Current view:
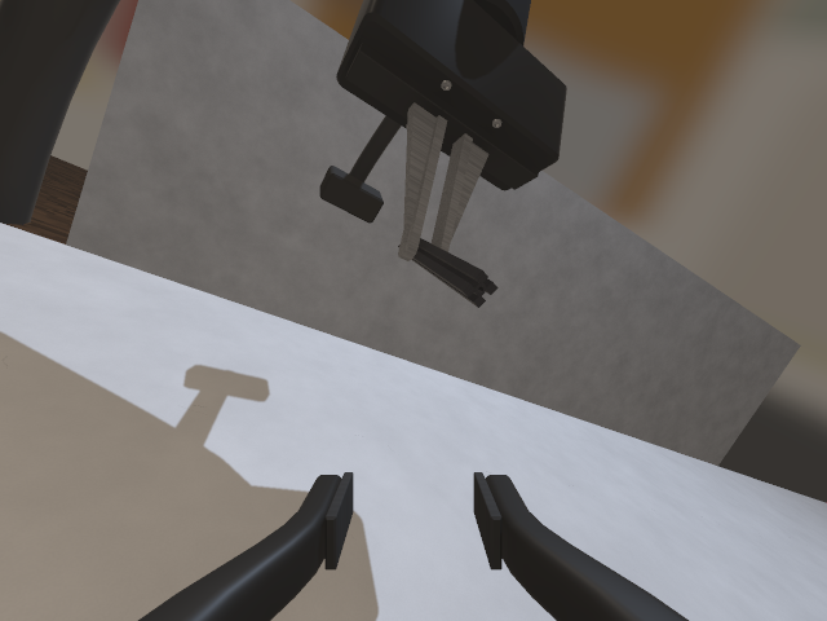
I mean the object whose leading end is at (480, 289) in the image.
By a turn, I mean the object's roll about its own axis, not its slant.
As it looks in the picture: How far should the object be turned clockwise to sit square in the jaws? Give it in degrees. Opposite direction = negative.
-19
